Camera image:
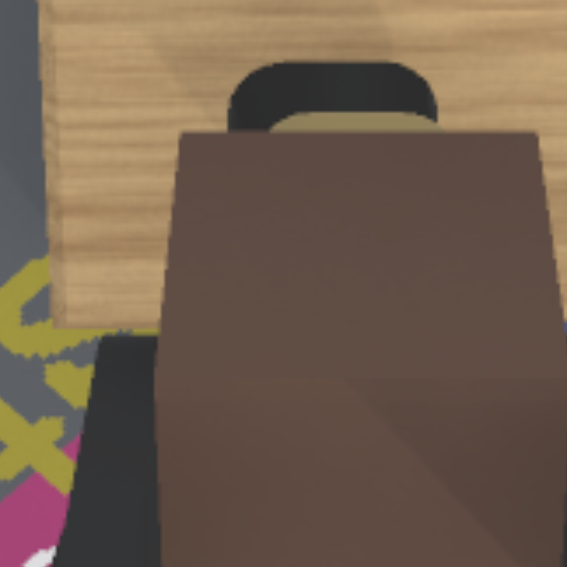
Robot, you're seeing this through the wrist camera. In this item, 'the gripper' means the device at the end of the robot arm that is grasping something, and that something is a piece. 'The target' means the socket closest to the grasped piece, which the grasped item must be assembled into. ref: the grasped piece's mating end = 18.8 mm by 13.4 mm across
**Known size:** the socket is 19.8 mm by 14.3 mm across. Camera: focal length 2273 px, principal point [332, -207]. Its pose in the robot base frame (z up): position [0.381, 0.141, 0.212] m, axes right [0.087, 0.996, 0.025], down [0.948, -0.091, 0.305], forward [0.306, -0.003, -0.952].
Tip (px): [356, 170]
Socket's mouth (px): [332, 131]
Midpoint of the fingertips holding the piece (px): [360, 384]
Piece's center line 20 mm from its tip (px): [358, 308]
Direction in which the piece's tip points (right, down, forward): [0.00, -0.43, 0.90]
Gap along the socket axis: 4.3 mm
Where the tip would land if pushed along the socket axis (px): [355, 149]

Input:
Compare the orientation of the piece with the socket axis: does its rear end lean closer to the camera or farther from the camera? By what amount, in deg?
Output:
8 degrees farther

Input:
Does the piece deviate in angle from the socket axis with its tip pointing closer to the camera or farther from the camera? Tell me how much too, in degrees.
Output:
8 degrees closer

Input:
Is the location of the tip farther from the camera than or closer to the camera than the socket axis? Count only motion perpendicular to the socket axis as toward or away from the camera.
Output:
Farther

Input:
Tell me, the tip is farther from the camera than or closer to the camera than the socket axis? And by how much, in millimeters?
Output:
2.0 mm farther

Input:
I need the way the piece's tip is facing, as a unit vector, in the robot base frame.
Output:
[-0.13, 0.04, -0.99]

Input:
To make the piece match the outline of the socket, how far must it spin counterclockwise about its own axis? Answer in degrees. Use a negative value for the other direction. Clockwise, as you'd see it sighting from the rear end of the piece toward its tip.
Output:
0

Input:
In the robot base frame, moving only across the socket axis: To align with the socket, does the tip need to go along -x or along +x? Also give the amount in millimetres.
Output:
2.1 mm -x

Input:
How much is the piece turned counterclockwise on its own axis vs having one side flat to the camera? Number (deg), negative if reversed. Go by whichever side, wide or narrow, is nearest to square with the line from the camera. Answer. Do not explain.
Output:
-1

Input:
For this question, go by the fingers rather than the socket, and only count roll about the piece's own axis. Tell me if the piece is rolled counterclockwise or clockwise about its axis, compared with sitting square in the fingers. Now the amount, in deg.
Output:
0 degrees

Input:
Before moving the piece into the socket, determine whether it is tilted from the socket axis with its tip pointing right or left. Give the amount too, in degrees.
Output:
2 degrees right

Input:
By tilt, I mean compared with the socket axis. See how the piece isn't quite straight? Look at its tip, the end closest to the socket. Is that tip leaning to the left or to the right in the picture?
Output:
Right
